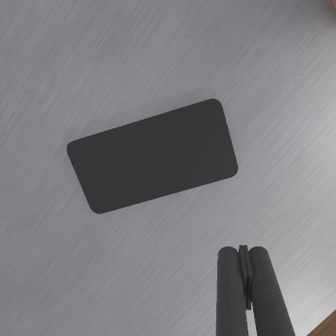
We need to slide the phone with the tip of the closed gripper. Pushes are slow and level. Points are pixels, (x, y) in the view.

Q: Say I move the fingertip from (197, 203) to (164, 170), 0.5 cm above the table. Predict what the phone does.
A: It slides along with almost no turn.
